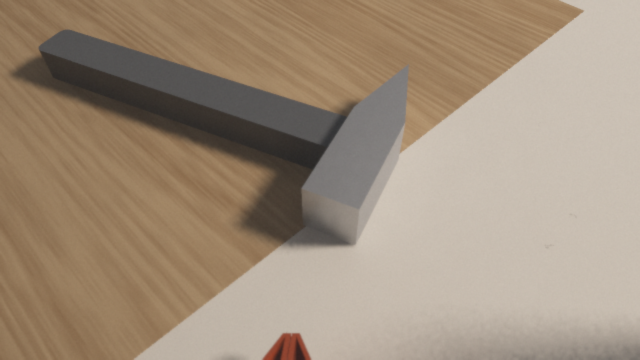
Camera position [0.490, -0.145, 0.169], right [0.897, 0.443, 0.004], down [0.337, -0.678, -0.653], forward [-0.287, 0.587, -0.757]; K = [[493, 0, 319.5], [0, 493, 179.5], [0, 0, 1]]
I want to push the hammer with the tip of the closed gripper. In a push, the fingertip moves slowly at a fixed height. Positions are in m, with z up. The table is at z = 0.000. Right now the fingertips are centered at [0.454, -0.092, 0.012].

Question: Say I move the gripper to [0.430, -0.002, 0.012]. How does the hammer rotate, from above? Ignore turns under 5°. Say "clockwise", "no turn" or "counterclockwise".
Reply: no turn
